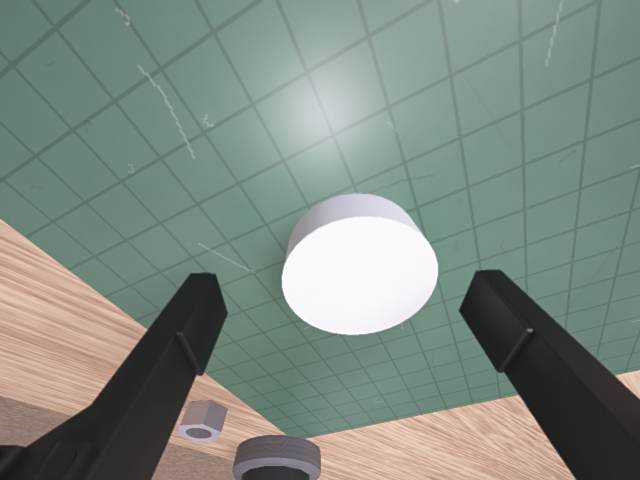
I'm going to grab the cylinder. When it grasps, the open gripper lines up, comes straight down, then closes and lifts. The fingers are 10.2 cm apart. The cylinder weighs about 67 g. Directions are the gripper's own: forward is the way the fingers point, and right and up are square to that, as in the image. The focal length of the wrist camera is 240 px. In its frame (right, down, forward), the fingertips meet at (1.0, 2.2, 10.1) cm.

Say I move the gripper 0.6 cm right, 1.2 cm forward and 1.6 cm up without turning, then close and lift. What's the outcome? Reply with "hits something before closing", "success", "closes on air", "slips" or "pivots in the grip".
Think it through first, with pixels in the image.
Open fingertips: (238, 244) and (477, 242)
Their height above the table: 1.3 cm
Way in: clear.
The fingers overlap it by 1.0 cm from their tips.
Width at the pads: 6.4 cm
Once gripped, the pads press on it about 5° from head-on.
Weight: about 67 g
Center of mass: (355, 268), 1.5 cm horizontally from the middle of where it's gripped
The pads can hold that.
Answer: success

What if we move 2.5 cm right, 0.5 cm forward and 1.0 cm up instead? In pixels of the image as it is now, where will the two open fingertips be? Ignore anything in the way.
(281, 266) and (527, 264)

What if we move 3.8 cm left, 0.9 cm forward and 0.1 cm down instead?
(145, 282) and (370, 280)
